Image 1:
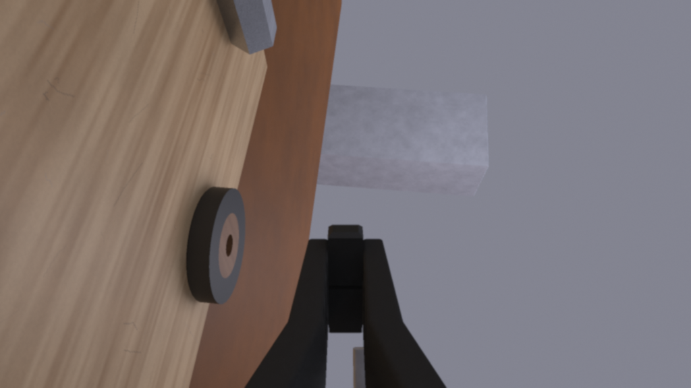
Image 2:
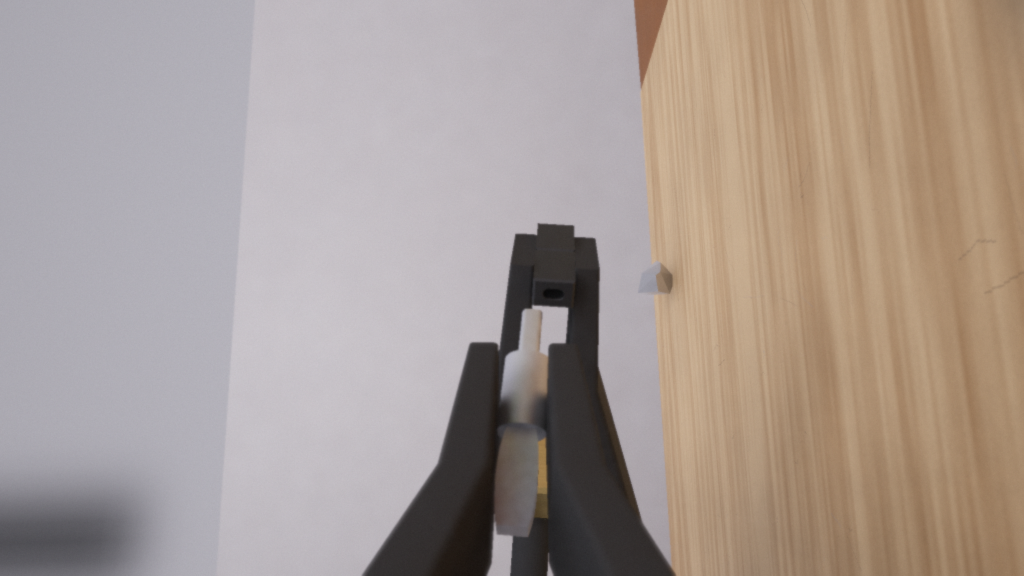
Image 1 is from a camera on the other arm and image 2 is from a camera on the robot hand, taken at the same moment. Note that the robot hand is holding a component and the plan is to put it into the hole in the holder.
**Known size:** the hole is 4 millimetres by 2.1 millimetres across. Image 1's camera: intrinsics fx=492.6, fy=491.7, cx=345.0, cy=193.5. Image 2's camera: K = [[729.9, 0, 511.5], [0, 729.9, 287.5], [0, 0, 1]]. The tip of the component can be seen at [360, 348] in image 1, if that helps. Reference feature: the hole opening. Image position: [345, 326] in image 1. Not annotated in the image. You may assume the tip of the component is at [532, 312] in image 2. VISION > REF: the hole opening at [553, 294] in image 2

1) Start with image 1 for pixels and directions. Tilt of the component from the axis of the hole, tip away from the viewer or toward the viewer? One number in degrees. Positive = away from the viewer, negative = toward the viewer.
16
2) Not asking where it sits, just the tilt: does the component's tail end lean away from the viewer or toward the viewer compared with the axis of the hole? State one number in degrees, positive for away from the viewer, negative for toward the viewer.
-16
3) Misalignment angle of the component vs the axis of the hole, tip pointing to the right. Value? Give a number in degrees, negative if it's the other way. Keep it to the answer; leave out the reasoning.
-1
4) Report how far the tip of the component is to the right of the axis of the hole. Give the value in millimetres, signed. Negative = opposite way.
4
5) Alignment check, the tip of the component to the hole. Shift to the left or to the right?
Left
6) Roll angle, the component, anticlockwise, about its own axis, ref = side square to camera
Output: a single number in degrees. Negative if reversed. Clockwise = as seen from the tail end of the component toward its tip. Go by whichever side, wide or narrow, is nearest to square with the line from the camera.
0
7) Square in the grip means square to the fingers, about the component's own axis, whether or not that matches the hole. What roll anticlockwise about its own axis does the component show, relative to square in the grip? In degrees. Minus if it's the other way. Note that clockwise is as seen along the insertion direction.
1
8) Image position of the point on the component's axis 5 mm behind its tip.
[360, 367]
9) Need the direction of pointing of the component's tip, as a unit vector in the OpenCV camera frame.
[-0.02, -1.00, -0.08]
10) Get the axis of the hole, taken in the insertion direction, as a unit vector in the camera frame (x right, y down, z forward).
[0.00, -0.93, -0.36]
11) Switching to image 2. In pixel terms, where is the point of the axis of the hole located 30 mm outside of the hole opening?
[550, 392]
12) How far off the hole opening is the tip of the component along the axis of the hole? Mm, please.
6 mm
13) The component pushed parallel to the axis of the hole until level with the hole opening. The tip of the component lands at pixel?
[534, 295]
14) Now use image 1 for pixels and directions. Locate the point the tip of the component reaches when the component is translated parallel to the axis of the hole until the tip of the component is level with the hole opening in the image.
[360, 327]
